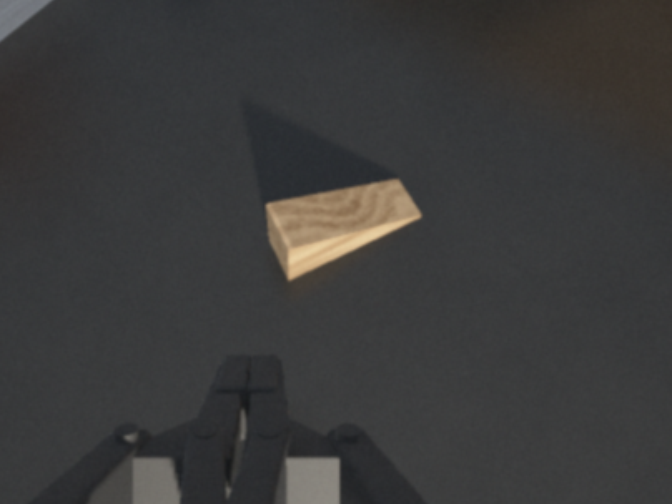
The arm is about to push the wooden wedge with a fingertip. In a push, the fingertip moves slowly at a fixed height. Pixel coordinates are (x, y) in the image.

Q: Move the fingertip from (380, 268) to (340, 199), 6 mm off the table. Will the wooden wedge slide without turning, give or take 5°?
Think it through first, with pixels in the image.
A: In the image, it goes mostly up.
The center of mass is at (328, 226). Projected to the push's height, it's at (327, 233).
The push's line passes right of the center of mass.
Pushing up, right of the center of mass, turns it counterclockwise.
Answer: No
